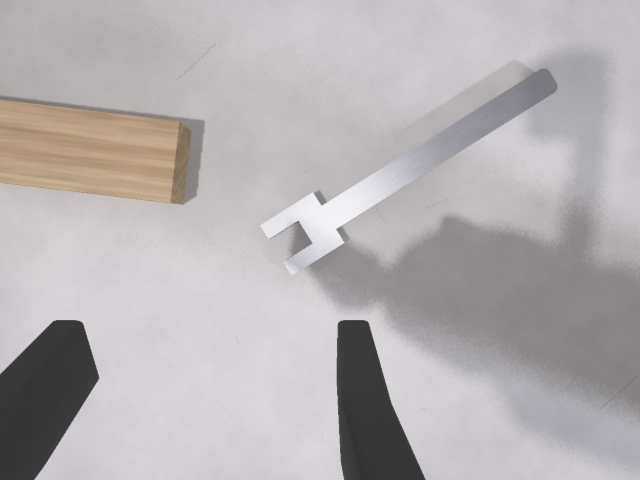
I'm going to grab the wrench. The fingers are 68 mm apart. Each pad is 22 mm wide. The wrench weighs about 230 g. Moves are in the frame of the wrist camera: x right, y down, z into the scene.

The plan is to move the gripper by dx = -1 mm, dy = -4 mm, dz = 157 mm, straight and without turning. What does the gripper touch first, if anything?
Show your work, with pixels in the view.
Path of the gripper's tip: (214, 351) to (273, 281)
Height above the table: 137 mm to -21 mm
After 133 mm, a finger hits the table at (329, 302).
Answer: The table

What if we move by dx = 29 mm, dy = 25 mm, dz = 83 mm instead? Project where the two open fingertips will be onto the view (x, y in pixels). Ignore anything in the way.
(247, 359) and (391, 359)

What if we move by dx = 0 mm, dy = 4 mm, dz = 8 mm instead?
(106, 358) and (335, 358)

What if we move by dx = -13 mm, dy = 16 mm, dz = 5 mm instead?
(55, 402) and (290, 402)

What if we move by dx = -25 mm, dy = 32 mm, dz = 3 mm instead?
(9, 462) and (249, 461)

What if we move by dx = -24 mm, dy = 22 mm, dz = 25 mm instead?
(60, 398) and (263, 398)

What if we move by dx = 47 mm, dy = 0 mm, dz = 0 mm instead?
(261, 351) and (506, 351)
